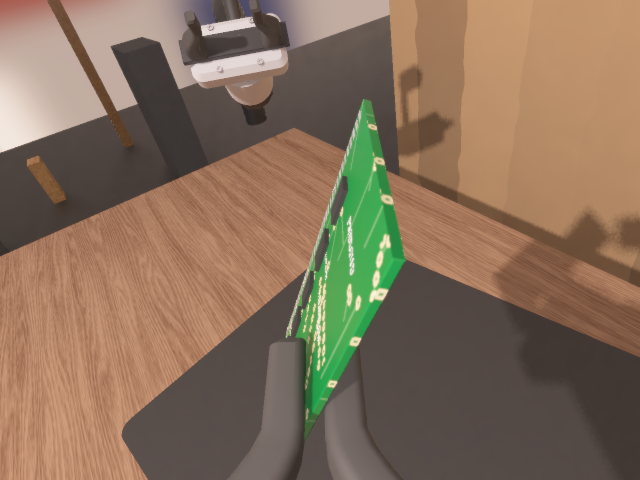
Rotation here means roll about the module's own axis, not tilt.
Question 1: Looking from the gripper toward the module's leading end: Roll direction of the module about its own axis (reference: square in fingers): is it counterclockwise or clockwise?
clockwise
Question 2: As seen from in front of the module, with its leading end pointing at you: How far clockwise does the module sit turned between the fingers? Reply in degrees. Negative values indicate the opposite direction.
-14
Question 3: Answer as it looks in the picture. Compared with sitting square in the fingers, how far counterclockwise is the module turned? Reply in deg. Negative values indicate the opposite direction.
-14
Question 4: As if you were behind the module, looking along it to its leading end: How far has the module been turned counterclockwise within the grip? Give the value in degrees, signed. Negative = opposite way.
-14
